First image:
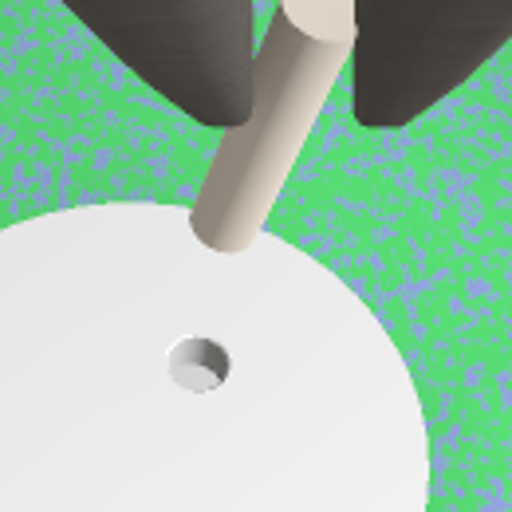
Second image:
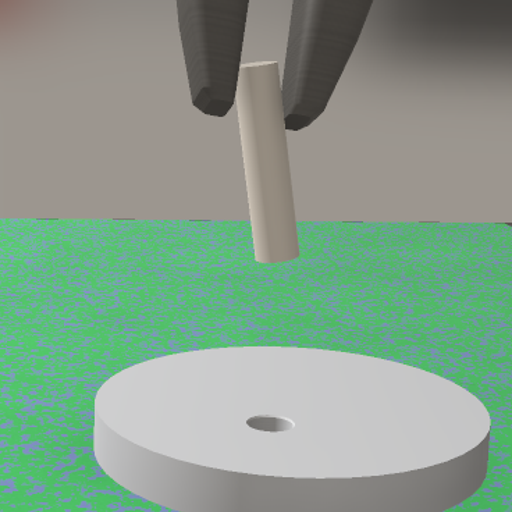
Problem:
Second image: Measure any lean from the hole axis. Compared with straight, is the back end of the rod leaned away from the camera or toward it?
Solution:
Toward the camera

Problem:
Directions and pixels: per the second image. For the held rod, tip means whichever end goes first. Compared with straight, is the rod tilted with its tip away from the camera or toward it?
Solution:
It's tilted with its tip away from the camera.

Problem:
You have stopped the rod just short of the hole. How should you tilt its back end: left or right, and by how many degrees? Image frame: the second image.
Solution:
Right, 9°

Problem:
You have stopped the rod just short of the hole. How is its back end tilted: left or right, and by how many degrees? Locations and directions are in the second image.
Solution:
Left, 9°
